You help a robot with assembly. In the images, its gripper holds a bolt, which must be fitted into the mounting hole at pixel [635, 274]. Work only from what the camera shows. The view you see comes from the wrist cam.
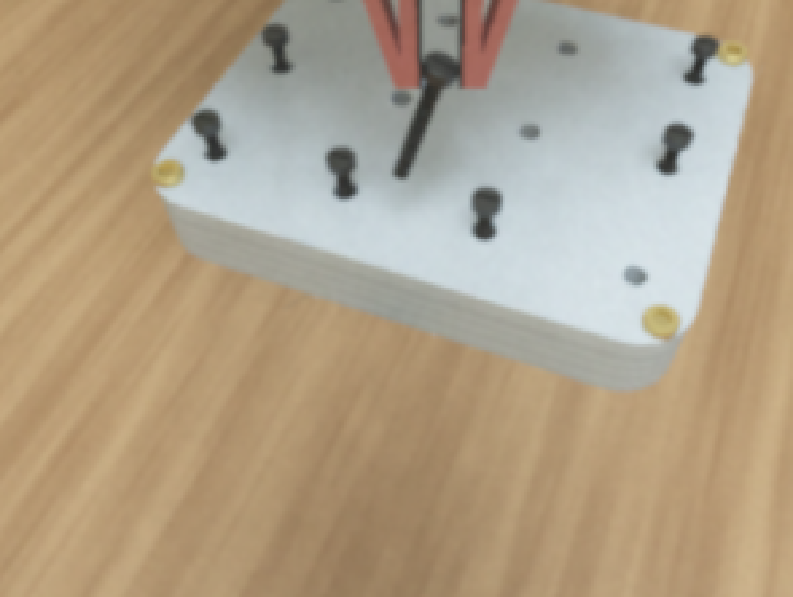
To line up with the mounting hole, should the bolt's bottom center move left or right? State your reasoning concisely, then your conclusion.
Bottom at [400, 174], mounting hole at [635, 274]
Gap along the axis ≈ 12.0 mm
Pushed straight in, it lands at [402, 219]
Its miss has a component of 237.1 px left
Scale that way ≈ 5.45 px/mm
Offset = 237.1 / 5.45 = 43.5 mm
=> Right

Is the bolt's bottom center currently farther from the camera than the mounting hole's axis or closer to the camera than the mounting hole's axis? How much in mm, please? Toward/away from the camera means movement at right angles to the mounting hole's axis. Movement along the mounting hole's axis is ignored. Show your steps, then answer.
Bottom at [400, 174], mounting hole at [635, 274]
Gap along the axis ≈ 12.0 mm
Pushed straight in, it lands at [402, 219]
Its miss has a component of 26.4 px farther from the camera
Scale that way ≈ 4.22 px/mm
Offset = 26.4 / 4.22 = 6.3 mm
=> 6.3 mm farther
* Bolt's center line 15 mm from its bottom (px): [423, 112]
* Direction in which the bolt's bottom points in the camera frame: [-0.29, 0.52, 0.80]
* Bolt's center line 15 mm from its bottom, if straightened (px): [396, 108]
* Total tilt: 17°
